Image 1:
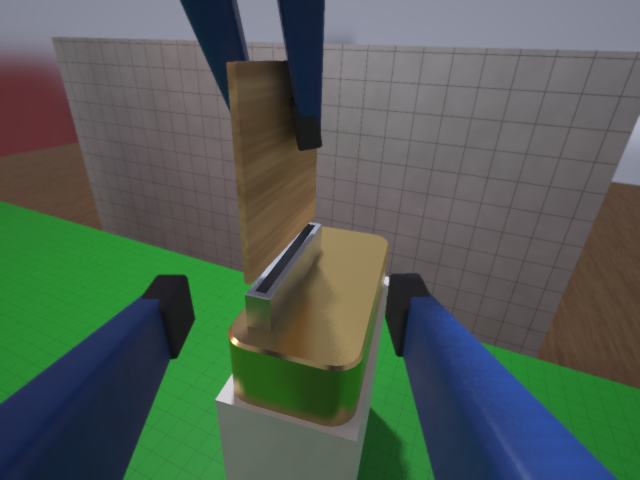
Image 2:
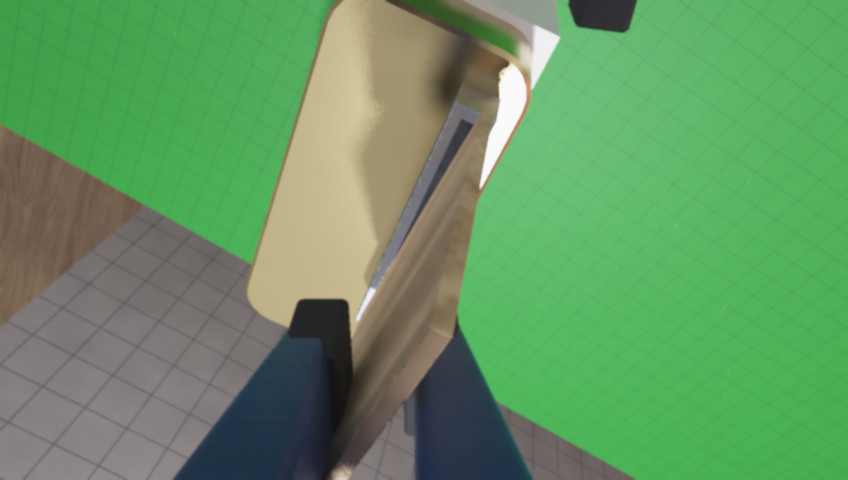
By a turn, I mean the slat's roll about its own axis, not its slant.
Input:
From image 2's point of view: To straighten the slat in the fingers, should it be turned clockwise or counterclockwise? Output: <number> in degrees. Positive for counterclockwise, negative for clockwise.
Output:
27
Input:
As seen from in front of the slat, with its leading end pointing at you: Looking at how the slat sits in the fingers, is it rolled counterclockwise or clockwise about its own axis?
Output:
counterclockwise
